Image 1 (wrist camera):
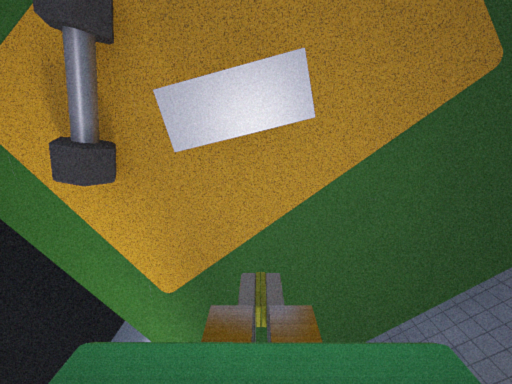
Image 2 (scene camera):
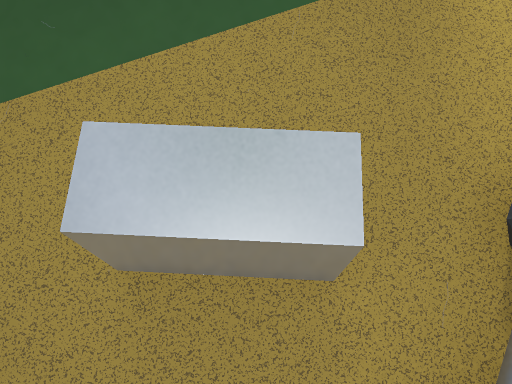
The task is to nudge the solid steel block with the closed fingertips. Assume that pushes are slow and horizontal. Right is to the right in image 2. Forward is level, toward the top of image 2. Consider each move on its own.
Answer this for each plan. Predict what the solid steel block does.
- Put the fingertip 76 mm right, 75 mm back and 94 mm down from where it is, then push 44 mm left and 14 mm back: It slides along with almost no turn.
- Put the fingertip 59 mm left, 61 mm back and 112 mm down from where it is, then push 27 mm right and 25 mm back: It slides, and turns counterclockwise by about 10° (seen from above).
